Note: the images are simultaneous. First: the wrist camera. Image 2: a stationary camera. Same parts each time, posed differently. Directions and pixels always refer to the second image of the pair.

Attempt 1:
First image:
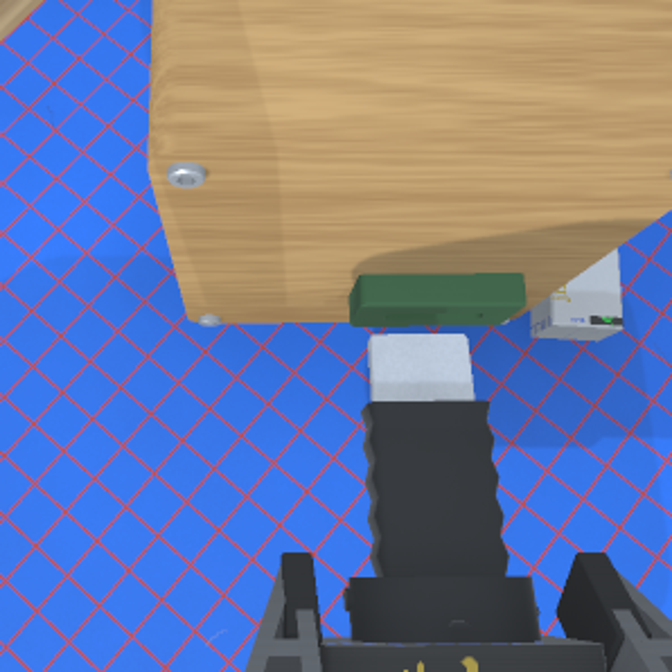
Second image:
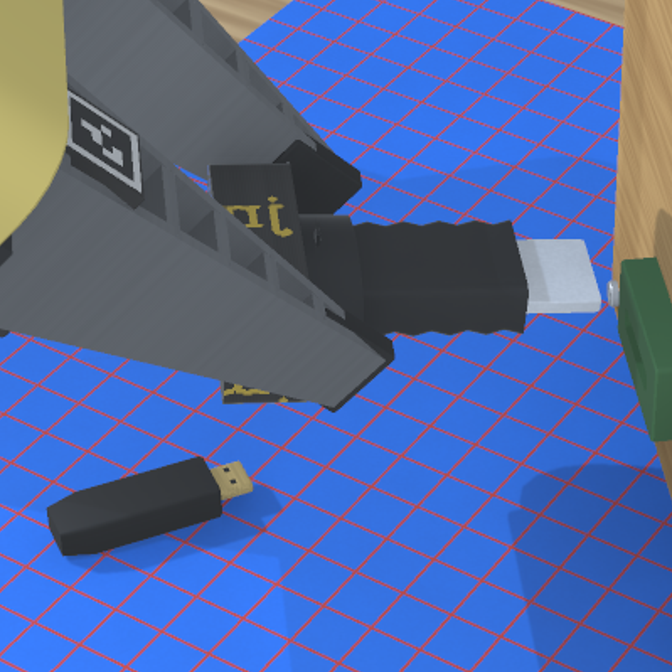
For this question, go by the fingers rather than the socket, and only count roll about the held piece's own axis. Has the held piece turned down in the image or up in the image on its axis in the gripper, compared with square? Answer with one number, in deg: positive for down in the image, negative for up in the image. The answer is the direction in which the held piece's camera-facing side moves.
0

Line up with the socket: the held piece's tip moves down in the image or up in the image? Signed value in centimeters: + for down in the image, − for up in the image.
+1.45

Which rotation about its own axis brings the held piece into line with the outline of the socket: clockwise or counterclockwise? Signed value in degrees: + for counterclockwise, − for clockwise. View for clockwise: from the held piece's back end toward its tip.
+1

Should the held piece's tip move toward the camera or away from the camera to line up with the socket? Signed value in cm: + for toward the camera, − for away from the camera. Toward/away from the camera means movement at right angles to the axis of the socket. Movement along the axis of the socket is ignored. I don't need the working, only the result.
-0.27
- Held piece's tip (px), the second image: (591, 275)
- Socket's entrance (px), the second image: (635, 349)
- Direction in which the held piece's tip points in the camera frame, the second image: [0.99, -0.02, 0.17]

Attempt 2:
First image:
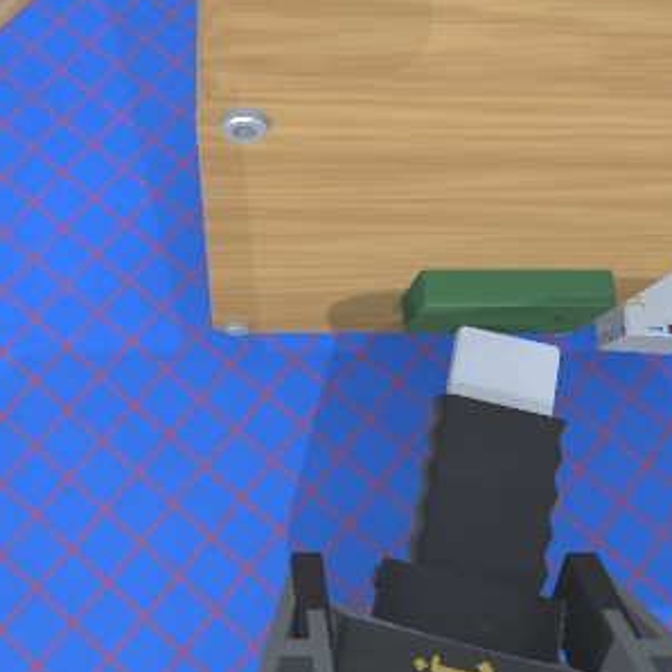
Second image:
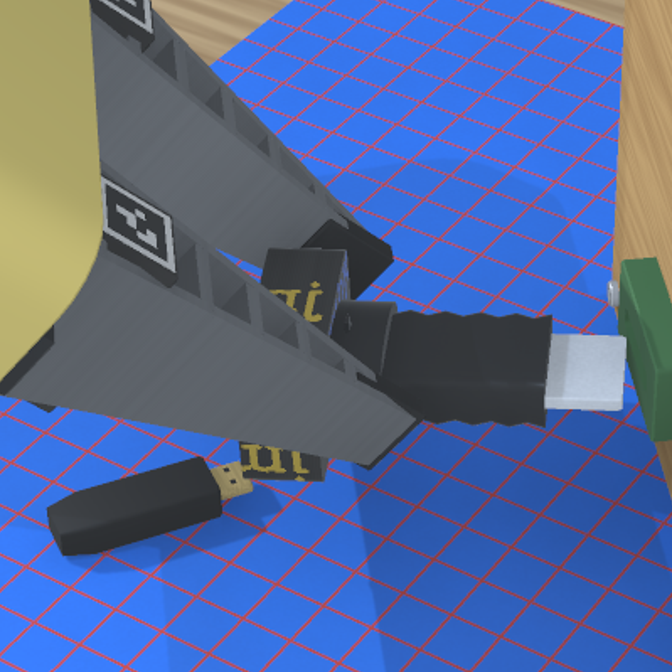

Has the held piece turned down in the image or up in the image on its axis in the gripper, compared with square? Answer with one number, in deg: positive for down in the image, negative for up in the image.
0

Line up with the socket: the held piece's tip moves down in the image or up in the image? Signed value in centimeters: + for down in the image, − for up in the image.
-0.41

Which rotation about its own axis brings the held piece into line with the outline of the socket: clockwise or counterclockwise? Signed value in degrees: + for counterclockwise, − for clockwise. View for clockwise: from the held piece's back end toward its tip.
0

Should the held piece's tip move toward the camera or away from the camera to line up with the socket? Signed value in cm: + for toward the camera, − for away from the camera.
+0.11
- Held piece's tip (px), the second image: (624, 373)
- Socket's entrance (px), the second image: (635, 349)
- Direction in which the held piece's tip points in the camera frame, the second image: [0.99, 0.03, -0.10]

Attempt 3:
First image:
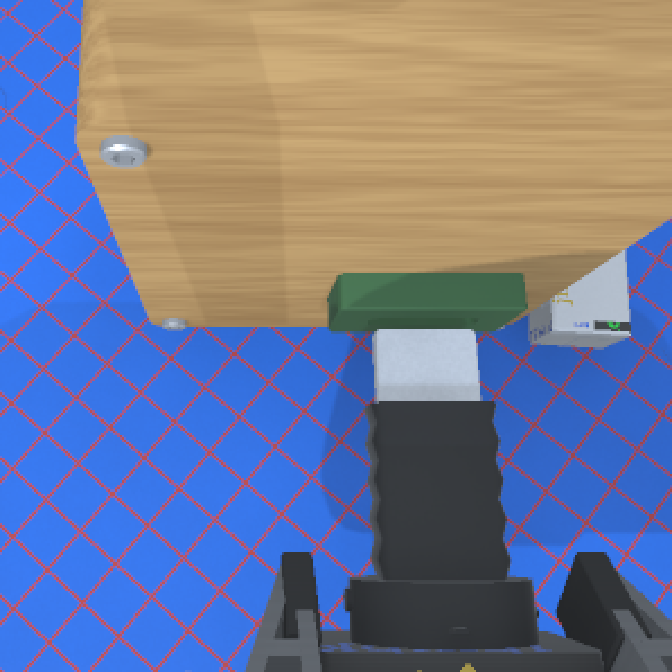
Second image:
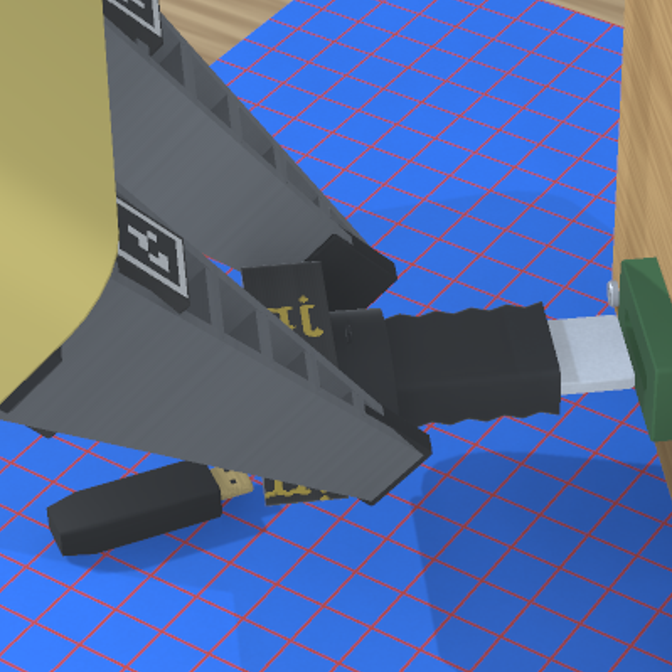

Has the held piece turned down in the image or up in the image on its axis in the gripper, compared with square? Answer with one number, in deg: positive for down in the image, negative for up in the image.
0

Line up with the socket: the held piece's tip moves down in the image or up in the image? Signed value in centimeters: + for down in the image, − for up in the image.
0.00

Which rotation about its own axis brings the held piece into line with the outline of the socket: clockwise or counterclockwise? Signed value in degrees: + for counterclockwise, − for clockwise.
0

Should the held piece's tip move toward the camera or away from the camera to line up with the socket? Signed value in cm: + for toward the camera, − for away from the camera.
0.00
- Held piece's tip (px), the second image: (625, 350)
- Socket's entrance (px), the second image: (635, 349)
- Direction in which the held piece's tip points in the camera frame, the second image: [0.99, -0.09, 0.11]
